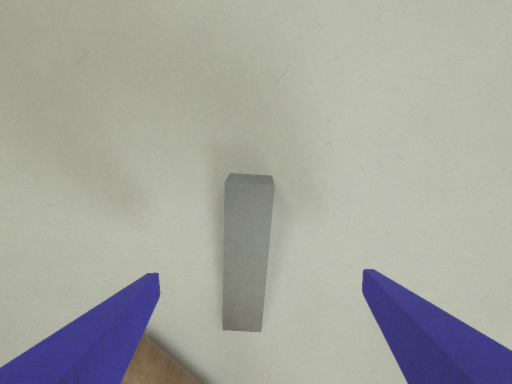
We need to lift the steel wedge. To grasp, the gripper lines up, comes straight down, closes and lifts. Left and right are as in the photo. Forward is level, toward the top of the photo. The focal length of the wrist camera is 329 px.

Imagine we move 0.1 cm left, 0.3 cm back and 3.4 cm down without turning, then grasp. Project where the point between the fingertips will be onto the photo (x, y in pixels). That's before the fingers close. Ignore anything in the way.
(257, 257)

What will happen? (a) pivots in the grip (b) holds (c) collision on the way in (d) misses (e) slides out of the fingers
b

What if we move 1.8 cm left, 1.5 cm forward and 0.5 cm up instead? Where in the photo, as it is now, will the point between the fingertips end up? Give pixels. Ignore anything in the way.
(215, 251)

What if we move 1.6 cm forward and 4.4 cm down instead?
(260, 217)

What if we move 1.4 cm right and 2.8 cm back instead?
(292, 341)

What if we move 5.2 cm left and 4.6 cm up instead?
(78, 356)
